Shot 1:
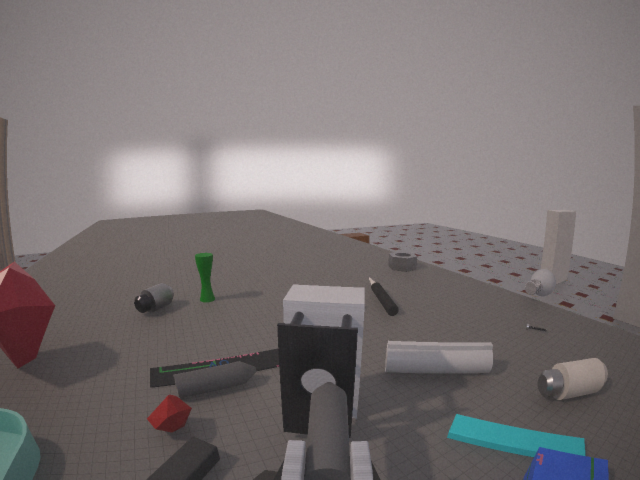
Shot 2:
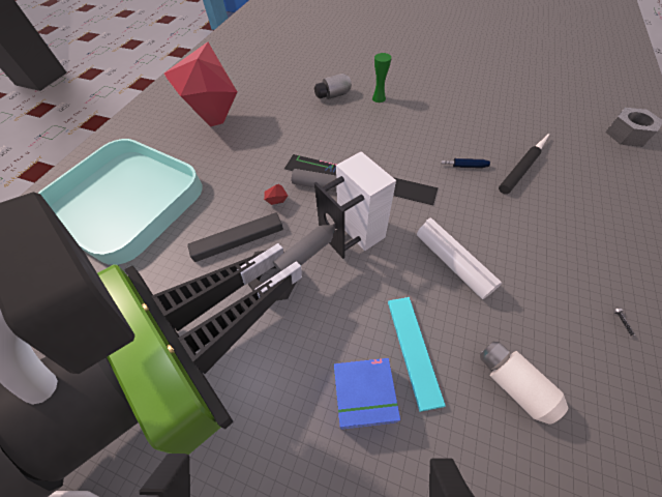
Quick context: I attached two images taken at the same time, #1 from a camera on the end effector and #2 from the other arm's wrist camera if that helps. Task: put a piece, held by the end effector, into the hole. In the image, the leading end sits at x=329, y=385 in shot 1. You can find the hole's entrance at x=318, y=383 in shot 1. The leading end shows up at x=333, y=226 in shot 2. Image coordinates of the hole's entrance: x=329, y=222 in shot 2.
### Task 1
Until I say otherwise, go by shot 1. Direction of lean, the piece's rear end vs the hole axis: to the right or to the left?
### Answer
Right
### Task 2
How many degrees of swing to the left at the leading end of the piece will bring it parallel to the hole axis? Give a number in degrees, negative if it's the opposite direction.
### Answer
-5.9
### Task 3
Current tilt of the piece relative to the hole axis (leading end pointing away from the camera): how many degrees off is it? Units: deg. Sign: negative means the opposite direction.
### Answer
-2.5
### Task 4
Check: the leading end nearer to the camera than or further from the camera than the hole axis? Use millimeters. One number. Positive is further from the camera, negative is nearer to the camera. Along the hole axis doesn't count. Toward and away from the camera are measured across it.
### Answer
-0.9
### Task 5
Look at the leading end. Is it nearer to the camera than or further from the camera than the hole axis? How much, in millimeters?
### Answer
Nearer, 0.9 mm
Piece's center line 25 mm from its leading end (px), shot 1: x=328, y=422
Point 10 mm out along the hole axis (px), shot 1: x=315, y=396
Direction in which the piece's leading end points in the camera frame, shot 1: [0.03, -0.25, 0.97]
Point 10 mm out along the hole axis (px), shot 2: x=319, y=228
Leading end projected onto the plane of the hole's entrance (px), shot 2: x=333, y=226
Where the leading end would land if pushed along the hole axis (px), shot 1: x=329, y=384
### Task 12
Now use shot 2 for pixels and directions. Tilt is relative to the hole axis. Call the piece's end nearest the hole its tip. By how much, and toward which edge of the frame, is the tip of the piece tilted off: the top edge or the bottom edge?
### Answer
6.4° toward the top edge
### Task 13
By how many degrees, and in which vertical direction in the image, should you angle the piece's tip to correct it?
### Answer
6.4° down
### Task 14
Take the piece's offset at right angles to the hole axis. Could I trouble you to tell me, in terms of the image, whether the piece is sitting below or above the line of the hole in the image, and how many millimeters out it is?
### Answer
Below, 4.4 mm
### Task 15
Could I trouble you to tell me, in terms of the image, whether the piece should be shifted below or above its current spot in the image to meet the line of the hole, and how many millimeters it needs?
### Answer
Above, 4.4 mm
